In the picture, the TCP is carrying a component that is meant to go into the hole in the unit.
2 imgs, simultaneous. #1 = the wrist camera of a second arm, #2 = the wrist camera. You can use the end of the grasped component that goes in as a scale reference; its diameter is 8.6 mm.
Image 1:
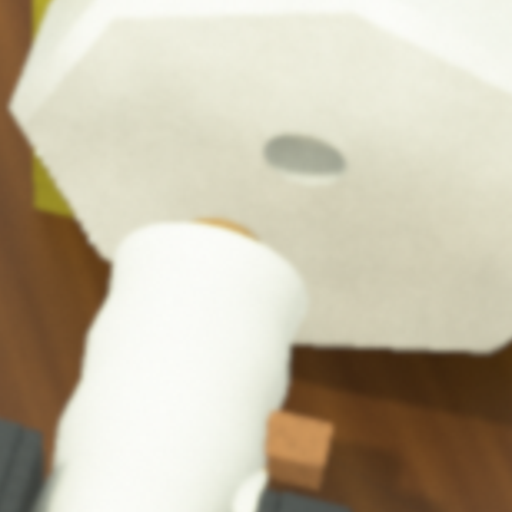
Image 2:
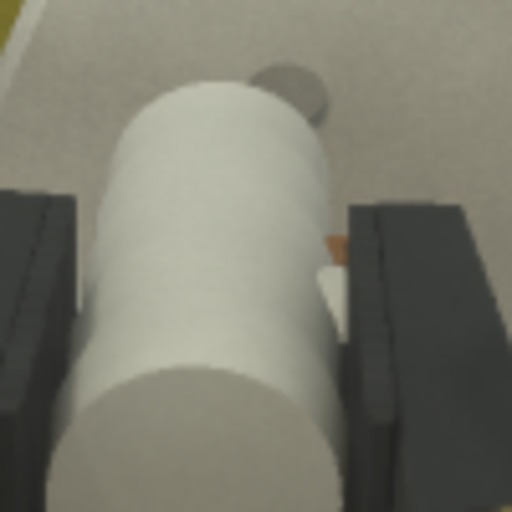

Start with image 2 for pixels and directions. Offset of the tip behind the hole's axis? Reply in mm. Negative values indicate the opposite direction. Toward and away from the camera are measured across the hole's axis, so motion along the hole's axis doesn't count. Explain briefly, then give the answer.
Image 2: tip at (221, 161), hole at (285, 105)
Image 1: tip at (222, 241), hole at (304, 160)
Let g be the gap along the axis, d the offset away from image 2's camera, and s the offset to the right in image 2
s ≈ -6.0 mm
In image 2 it looks 5.1 mm out along the axis: 0.41 g + 0.91 d + 0.04 s = 5.1
In image 1 it looks 10.3 mm out along the axis: 0.83 g + 0.56 d - 0.02 s = 10.3
Solving: g = 11.9 mm, d = 0.5 mm
Answer: 0.5
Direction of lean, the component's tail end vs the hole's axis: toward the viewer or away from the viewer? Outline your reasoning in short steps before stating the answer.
If it were straight, the component would be seen about 26° from end-on
It's seen about 24° from end-on
Its tail end leans 26 - 24 = 2° toward the viewer, so its tip points away from the viewer
Answer: toward
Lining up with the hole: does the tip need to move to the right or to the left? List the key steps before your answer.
Tip at (221, 161), hole at (285, 105)
Gap along the axis ≈ 11.9 mm
Pushed straight in, it lands at (225, 108)
Its miss has a component of 59.3 px to the left
Scale that way ≈ 9.84 px/mm
Offset = 59.3 / 9.84 = 6.0 mm
Answer: right
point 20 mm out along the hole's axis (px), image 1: (262, 318)
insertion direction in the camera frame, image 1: [0.23, -0.76, 0.61]
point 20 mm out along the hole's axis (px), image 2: (286, 198)
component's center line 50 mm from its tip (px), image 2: (194, 500)
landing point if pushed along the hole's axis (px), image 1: (249, 149)
